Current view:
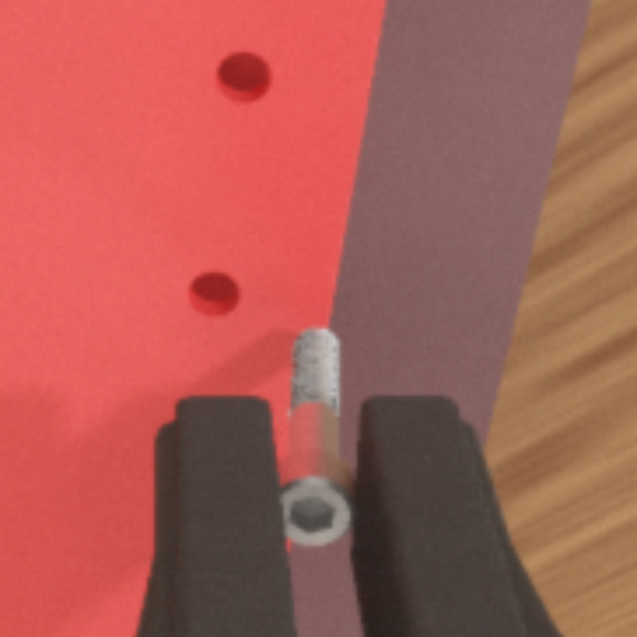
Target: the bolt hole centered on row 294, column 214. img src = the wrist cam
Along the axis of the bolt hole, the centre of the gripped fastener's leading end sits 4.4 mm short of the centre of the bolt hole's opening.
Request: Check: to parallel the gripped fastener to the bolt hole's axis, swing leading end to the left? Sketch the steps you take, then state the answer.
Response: Leading end at [316, 346]
20 mm back along its center line: [313, 457]
If it were straight, that would be at [326, 456]
The difference has a component of 13.0 px to the left
At about 10.57 px/mm, that's 13.0 / 10.57 = 1.2 mm
Its tail end leans asin(1.2 / 20) = 3° that way, so its leading end points to the right
Final answer: yes
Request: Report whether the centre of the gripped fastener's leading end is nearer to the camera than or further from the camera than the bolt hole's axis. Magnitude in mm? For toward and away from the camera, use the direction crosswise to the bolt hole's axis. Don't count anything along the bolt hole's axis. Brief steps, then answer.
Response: Leading end at [316, 346], bolt hole at [214, 294]
Gap along the axis ≈ 4.4 mm
Pushed straight in, it lands at [314, 325]
Its miss has a component of 34.0 px further from the camera
Scale that way ≈ 7.99 px/mm
Offset = 34.0 / 7.99 = 4.3 mm
Final answer: 4.3 mm further
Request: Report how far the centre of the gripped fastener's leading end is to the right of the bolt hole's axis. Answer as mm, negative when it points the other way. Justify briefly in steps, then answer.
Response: Leading end at [316, 346], bolt hole at [214, 294]
Gap along the axis ≈ 4.4 mm
Pushed straight in, it lands at [314, 325]
Its miss has a component of 98.9 px to the right
Scale that way ≈ 9.23 px/mm
Offset = 98.9 / 9.23 = 10.7 mm
Final answer: +10.7
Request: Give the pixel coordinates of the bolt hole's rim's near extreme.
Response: [212, 271]
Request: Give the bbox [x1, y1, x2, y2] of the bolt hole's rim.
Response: [187, 271, 240, 317]
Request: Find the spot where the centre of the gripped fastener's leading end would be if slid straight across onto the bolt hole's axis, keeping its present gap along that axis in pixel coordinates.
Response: [213, 315]
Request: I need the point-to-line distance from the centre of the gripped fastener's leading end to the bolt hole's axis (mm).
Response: 11.5
